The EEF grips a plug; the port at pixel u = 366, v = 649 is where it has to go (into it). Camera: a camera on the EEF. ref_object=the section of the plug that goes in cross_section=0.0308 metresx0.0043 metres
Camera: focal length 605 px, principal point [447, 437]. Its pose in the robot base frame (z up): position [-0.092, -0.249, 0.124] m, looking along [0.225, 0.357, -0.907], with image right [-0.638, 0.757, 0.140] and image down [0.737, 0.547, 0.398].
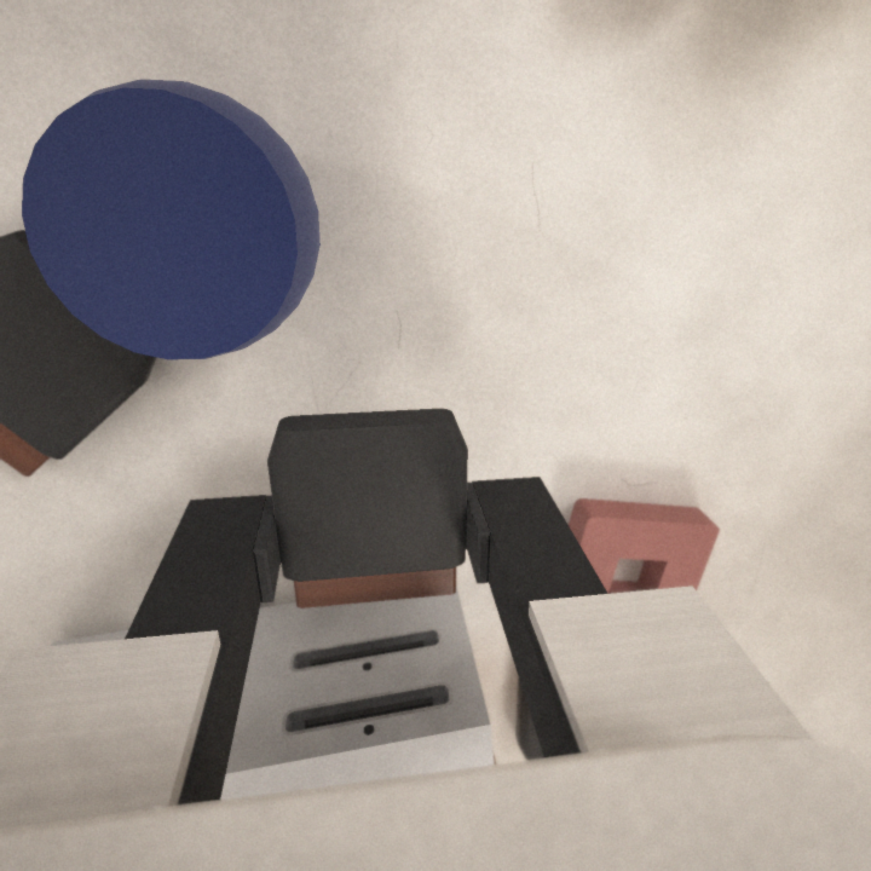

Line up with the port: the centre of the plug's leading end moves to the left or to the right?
left

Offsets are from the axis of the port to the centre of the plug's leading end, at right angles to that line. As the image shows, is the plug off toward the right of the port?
Yes

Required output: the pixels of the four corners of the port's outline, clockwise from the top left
[294, 654], [437, 629], [439, 644], [292, 670]

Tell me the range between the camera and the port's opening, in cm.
13.8 cm

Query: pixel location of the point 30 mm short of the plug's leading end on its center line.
[369, 457]

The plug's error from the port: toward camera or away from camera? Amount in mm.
Toward camera, 5.6 mm.

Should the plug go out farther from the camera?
Yes

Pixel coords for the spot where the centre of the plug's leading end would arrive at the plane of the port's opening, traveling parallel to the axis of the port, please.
[389, 663]

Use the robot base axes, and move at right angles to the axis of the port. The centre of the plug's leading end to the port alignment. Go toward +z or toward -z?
-z

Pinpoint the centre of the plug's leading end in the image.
[377, 595]

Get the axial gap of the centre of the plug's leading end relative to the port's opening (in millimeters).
17.8 mm

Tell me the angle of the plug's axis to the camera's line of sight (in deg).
51°

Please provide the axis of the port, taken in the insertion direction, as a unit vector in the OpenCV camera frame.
[0.09, 0.91, 0.41]

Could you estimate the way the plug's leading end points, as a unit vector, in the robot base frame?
[0.77, 0.64, -0.02]

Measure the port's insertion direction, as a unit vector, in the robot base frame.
[0.70, 0.71, 0.00]

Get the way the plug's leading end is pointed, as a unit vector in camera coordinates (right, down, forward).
[0.00, 0.91, 0.42]

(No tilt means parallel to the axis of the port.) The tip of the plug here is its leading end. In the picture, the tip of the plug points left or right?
left

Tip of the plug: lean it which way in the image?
Right

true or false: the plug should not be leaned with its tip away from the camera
true

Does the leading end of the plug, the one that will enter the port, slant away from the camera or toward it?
away

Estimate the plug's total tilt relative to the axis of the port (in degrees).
5°
